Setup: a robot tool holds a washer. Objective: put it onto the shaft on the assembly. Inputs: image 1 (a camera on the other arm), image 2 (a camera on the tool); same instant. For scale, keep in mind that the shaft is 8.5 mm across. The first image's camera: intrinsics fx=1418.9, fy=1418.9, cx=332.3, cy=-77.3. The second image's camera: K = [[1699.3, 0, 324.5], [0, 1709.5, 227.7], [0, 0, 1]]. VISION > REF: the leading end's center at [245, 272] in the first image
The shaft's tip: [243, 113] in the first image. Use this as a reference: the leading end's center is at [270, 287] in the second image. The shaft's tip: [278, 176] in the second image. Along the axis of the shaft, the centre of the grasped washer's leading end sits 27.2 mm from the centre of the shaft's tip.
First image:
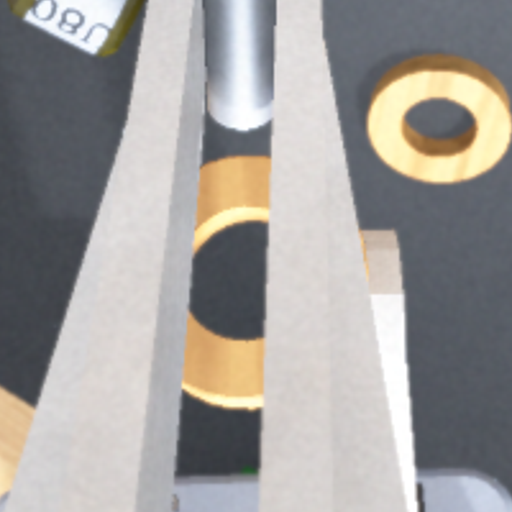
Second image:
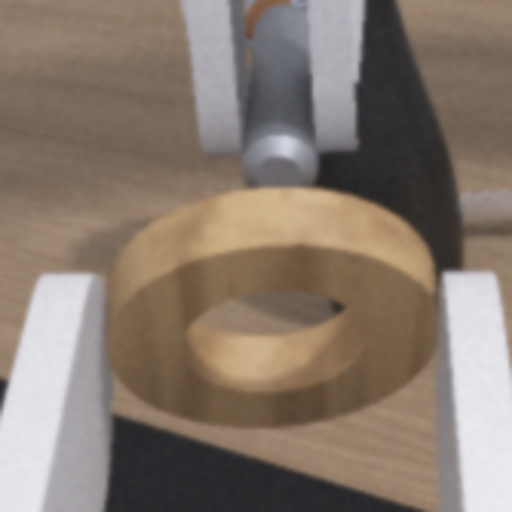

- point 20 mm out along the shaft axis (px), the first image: [245, 224]
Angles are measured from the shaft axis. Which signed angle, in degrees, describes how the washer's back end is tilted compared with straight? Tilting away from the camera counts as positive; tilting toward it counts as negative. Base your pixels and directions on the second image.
+25°
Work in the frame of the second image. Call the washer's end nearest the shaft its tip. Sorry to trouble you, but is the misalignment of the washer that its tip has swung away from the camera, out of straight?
No
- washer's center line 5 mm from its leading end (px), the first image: [249, 281]
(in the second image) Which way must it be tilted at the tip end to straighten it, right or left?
right
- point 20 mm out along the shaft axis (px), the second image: [273, 266]
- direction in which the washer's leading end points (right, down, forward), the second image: [-0.08, -0.80, 0.59]
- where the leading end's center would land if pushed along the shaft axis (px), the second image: [277, 162]
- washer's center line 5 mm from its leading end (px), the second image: [273, 330]
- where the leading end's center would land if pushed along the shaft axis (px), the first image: [242, 123]
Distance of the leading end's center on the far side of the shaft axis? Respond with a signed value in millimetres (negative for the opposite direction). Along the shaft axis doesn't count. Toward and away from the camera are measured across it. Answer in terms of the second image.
-1.8
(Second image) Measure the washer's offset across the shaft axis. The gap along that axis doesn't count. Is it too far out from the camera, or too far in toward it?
Too far in toward the camera, 1.8 mm.
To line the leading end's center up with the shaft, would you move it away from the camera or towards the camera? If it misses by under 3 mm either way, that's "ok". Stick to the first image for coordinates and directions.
ok
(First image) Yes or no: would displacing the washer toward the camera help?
No
